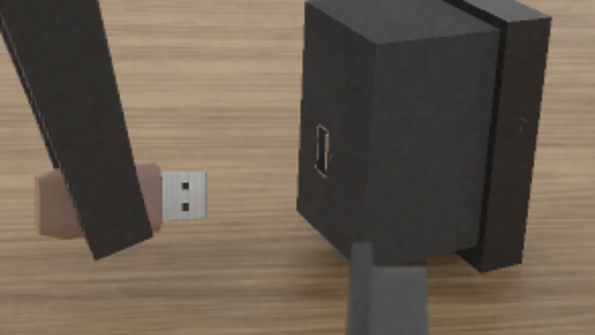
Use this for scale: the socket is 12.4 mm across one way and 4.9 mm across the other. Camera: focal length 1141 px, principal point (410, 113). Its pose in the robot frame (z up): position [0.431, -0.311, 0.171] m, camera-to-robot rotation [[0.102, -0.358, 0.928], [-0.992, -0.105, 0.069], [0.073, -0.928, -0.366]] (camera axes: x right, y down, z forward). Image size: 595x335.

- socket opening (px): (322, 150)
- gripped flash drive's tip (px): (204, 194)
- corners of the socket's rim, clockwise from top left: (319, 125), (327, 132), (325, 176), (316, 169)
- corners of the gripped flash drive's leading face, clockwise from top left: (201, 169), (206, 171), (207, 218), (202, 216)
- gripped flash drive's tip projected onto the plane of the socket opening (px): (306, 176)
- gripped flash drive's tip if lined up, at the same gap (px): (217, 168)
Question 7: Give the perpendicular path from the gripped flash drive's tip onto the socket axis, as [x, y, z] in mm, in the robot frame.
[-6.5, -4.9, 10.6]
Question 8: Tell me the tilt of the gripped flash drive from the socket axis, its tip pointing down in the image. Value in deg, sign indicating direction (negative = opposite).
6
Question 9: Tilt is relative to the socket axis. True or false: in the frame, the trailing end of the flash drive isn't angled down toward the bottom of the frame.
True
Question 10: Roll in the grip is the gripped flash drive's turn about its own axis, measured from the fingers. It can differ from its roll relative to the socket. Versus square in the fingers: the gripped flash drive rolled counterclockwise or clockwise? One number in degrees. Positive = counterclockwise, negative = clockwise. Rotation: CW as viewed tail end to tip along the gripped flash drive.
31
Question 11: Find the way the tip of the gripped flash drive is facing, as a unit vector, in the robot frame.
[0.53, -0.85, -0.07]
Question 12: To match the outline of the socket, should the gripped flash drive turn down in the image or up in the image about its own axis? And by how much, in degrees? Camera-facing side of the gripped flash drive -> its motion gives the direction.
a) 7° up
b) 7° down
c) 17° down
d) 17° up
c
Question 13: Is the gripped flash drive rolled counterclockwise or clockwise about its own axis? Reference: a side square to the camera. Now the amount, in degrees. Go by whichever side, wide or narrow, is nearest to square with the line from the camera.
clockwise, 8°
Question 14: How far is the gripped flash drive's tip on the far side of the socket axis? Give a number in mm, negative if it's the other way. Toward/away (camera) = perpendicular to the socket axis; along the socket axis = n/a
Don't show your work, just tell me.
12
